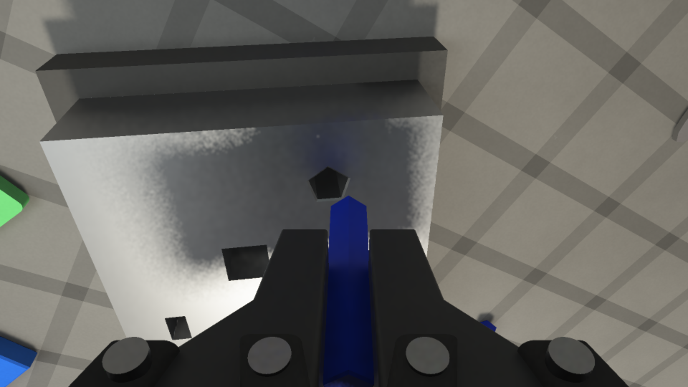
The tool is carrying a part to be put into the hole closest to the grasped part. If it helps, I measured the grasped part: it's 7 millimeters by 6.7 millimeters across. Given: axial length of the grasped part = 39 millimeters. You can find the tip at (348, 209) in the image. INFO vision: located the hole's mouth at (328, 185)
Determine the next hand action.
Swing the part's tail end 7° right, pivoting on its tip. Shift the part 3.0 mm left and 2.1 mm toward the camera. Then slide it straight in.
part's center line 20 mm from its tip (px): (348, 282)
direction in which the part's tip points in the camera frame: [0.00, -0.56, 0.83]
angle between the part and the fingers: 0°
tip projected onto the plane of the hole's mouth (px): (344, 191)
